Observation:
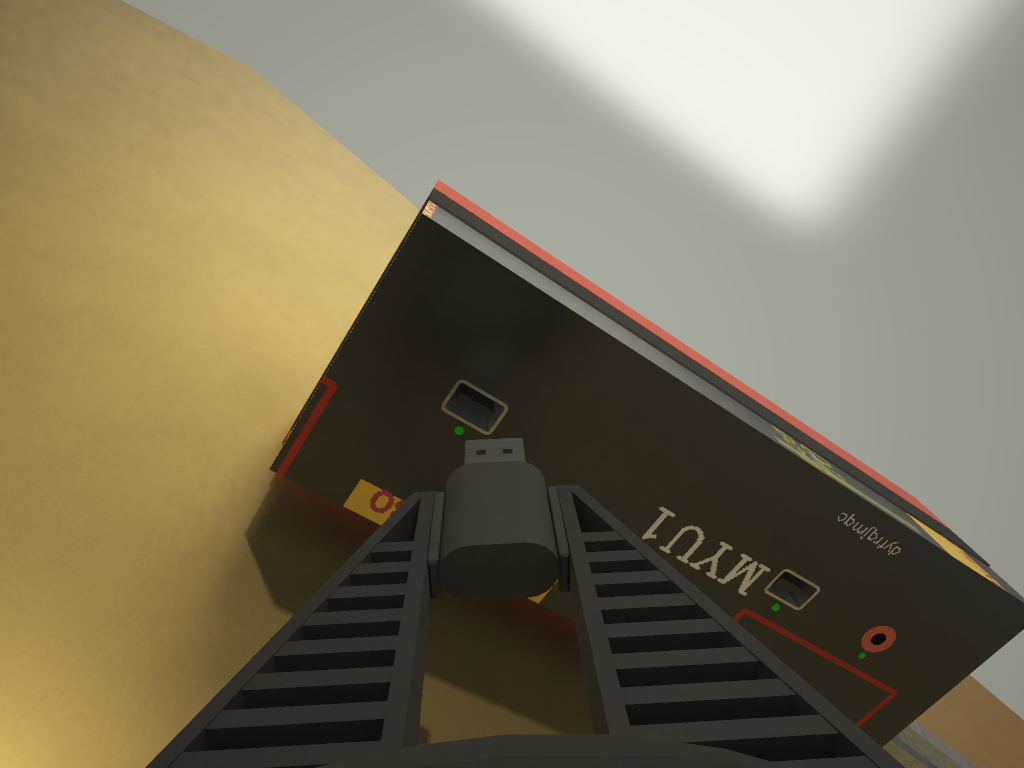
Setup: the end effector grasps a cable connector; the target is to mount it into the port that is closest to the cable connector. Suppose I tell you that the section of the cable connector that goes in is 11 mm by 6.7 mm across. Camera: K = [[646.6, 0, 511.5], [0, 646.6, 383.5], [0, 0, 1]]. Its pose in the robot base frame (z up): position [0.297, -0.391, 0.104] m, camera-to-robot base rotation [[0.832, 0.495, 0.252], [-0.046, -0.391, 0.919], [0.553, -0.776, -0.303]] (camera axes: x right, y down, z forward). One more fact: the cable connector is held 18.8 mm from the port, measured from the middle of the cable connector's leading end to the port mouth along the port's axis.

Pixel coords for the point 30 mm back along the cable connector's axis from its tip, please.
(498, 553)

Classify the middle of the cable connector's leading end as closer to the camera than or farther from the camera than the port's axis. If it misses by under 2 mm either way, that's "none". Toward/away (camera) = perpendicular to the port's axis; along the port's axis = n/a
none

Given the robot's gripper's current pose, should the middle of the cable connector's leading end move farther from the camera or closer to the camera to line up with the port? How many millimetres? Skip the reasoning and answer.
Closer, 1.0 mm

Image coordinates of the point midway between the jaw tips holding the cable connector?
(496, 505)

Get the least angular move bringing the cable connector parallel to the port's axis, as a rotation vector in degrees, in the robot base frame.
[0, 0, 0]

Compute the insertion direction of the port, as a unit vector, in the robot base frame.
[0.00, 1.00, 0.00]

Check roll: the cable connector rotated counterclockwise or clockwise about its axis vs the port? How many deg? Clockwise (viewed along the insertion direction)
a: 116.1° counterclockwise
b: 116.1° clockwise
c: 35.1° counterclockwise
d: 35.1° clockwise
c

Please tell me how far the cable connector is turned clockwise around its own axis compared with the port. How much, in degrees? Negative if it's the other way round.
-35.1

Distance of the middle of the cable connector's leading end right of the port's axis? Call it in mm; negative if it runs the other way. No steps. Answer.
3.9

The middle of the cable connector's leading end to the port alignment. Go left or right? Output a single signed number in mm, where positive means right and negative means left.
-3.9

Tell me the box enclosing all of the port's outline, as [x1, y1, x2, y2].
[443, 381, 505, 432]

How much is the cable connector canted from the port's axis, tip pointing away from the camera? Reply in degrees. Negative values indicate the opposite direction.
0.0

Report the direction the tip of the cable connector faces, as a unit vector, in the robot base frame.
[0.00, 1.00, 0.00]

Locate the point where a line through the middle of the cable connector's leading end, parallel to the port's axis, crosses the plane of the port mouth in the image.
(492, 411)

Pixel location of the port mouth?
(474, 407)

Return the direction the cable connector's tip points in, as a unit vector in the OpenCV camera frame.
[-0.05, -0.39, 0.92]

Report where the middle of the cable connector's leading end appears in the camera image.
(494, 453)

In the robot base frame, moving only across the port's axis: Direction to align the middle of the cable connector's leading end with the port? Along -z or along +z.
-z

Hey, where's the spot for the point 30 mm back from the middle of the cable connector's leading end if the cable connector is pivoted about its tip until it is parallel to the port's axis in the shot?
(498, 553)
